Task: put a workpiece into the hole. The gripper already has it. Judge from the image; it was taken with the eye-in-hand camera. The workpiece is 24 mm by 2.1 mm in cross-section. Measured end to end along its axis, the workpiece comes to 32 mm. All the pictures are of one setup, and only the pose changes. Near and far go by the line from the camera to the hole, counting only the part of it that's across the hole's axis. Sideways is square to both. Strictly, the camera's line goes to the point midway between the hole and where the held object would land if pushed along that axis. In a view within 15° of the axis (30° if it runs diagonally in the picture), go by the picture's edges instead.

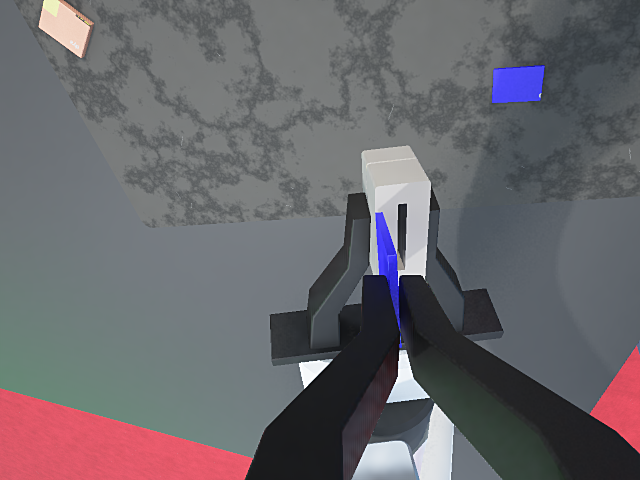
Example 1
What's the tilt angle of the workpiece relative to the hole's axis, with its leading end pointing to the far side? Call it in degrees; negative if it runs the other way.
+16
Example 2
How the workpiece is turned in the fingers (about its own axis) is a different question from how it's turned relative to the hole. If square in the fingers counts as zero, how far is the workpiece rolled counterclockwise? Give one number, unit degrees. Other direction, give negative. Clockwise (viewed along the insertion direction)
+5
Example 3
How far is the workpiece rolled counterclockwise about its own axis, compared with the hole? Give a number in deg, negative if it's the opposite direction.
+1
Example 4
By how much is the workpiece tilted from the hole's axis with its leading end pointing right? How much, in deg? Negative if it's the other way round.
+1
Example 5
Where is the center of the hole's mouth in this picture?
[401, 238]

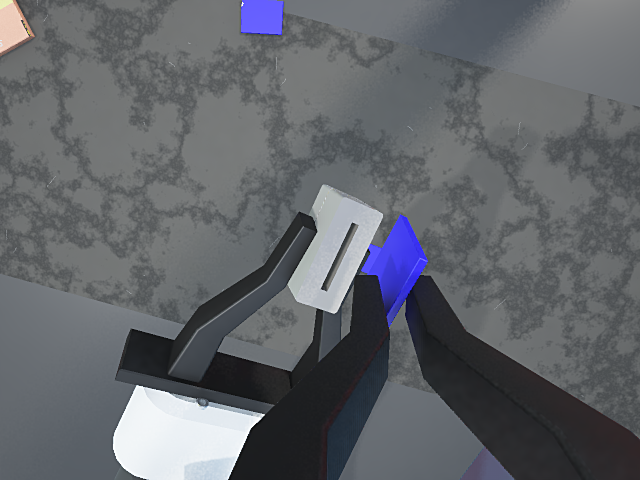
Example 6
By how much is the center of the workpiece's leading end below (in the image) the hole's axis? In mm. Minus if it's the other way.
-7.2
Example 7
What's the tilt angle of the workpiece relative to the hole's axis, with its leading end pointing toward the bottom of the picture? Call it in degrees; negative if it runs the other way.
-3
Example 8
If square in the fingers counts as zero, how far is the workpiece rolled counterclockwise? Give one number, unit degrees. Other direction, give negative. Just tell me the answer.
-25
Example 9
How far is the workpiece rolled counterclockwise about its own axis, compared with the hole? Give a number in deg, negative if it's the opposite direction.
+1
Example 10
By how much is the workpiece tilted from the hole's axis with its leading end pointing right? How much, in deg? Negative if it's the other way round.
+17
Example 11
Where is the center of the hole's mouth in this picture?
[339, 257]

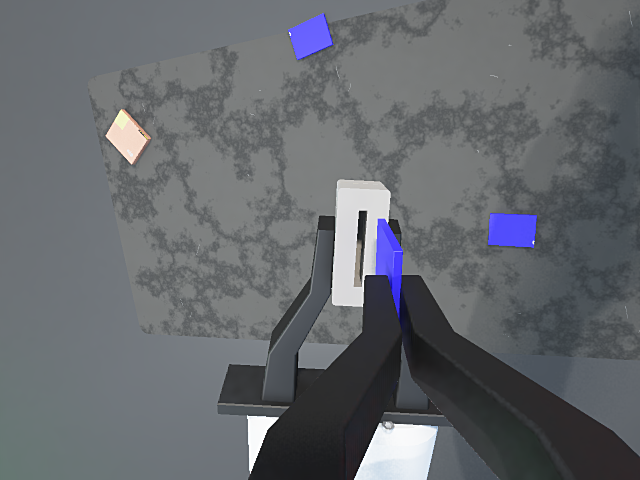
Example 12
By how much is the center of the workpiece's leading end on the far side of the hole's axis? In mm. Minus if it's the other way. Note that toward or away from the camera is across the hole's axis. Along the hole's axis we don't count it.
+2.2
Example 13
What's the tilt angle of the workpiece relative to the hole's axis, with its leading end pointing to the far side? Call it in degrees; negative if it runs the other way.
-2
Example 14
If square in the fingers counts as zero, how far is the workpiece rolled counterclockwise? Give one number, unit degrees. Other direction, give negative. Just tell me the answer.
-1
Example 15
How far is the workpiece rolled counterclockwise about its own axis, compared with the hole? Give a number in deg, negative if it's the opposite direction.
+3
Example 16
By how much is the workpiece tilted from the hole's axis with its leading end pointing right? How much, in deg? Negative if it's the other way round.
0
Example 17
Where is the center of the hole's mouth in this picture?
[360, 249]

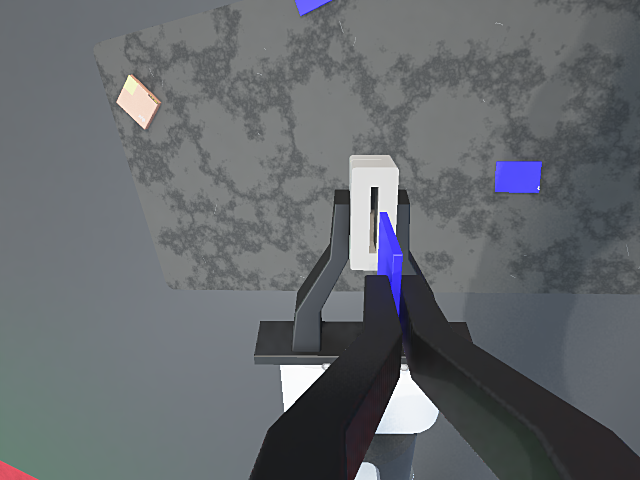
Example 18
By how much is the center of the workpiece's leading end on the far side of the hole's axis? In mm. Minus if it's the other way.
0.0
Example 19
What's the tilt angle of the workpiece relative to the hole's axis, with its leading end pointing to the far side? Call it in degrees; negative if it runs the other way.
0
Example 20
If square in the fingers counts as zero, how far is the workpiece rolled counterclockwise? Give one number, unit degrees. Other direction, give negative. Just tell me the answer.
0
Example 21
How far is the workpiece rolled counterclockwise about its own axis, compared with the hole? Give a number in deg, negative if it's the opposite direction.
0
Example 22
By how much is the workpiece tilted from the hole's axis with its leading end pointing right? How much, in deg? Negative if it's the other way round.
0
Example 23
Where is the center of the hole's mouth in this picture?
[373, 221]

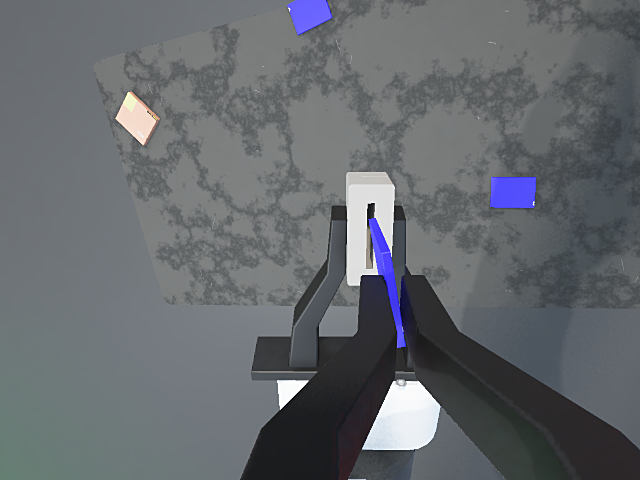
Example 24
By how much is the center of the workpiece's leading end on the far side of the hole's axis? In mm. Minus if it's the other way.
-2.9
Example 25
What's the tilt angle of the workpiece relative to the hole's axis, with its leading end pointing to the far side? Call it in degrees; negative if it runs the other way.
+2
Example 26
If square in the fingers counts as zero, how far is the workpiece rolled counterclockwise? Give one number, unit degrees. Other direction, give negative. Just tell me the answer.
+11
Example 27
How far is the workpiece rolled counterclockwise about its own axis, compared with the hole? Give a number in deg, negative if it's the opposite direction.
+11
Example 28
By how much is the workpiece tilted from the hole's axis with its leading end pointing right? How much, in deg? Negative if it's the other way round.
-1
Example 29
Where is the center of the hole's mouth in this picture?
[370, 236]

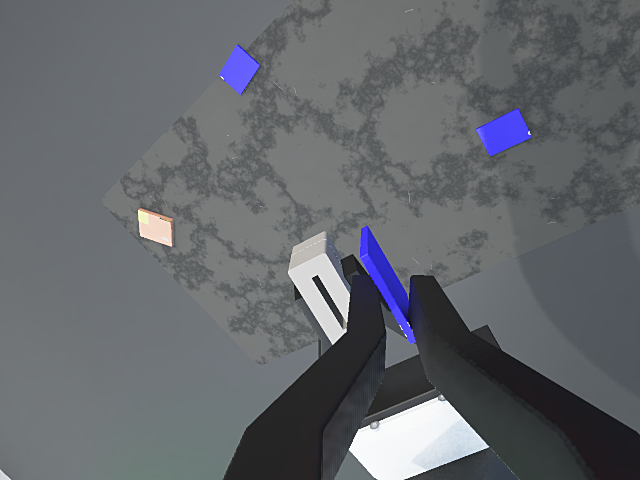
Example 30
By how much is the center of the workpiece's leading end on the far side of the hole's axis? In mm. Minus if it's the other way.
-26.1
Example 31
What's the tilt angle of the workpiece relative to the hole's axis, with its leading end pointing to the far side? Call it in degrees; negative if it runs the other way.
+8
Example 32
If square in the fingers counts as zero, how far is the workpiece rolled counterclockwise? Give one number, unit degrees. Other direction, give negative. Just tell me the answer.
+30
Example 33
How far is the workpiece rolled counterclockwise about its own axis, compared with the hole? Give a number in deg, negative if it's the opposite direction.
+2
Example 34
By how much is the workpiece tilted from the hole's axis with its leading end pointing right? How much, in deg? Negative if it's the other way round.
+3
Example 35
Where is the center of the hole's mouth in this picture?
[330, 303]

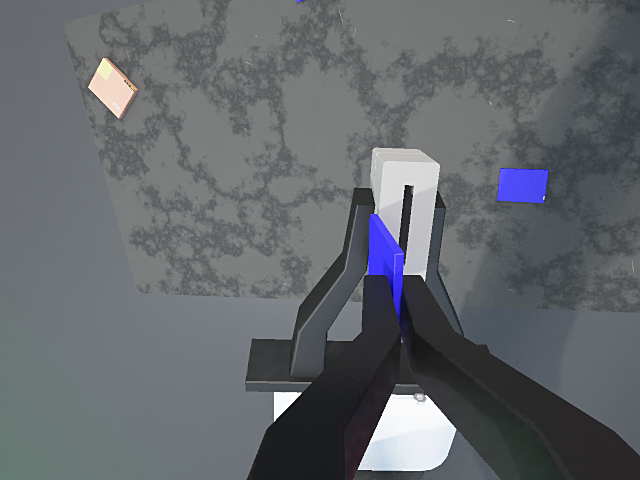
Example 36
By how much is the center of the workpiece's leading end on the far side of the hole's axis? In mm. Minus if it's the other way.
+3.1
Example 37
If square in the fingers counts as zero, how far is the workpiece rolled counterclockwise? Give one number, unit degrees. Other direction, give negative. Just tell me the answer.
0
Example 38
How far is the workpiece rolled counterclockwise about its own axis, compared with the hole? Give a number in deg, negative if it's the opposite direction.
+3
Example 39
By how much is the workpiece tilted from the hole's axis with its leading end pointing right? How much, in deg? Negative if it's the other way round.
-3
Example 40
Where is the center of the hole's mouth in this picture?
[404, 226]
